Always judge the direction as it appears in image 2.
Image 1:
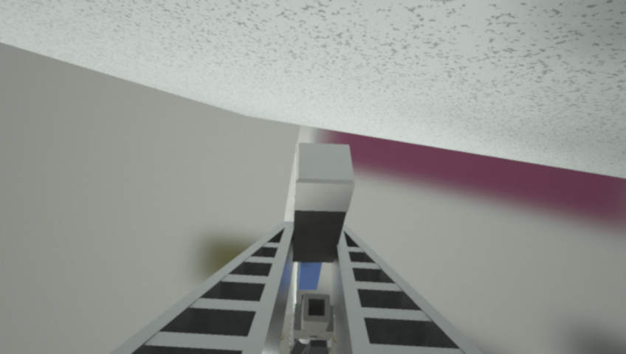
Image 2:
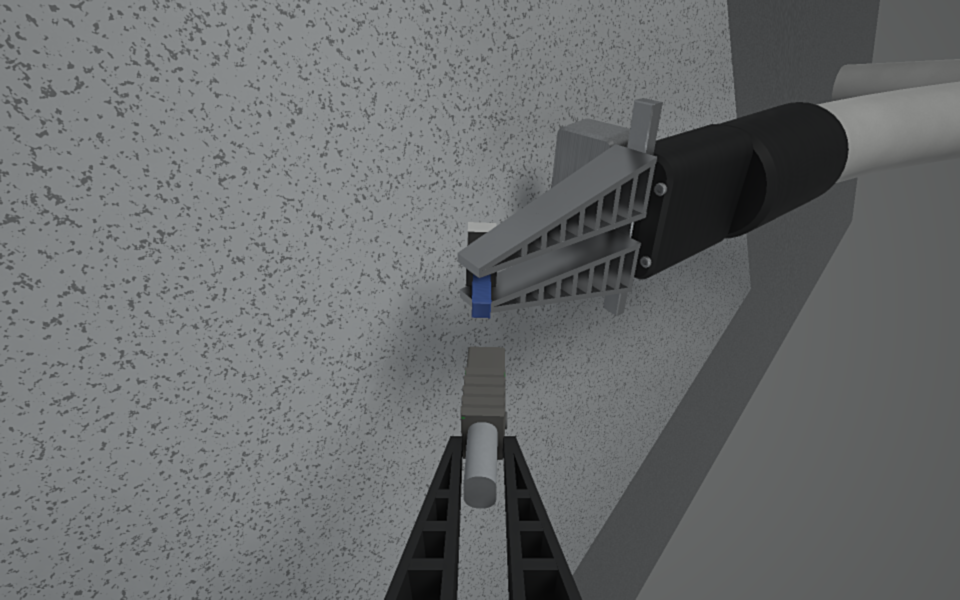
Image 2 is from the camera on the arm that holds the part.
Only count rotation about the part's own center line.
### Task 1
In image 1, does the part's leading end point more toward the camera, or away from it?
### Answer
toward
